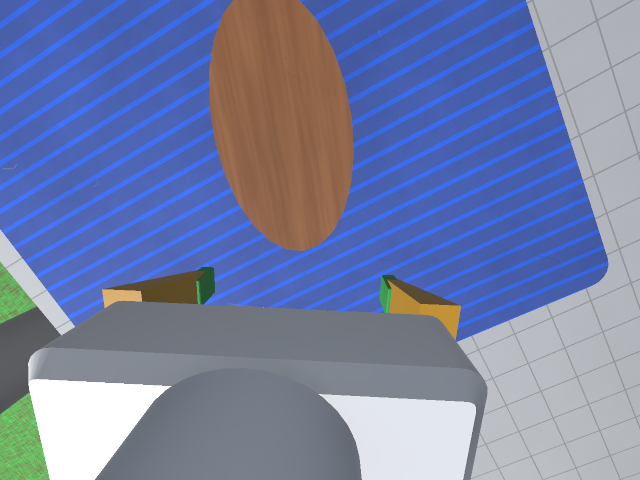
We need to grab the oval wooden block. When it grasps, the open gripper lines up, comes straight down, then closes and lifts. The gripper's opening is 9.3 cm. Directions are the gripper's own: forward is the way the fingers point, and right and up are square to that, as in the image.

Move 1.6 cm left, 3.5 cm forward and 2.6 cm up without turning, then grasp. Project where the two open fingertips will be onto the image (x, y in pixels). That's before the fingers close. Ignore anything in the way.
(209, 223) and (350, 228)

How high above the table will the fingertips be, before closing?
0.8 cm

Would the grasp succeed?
No
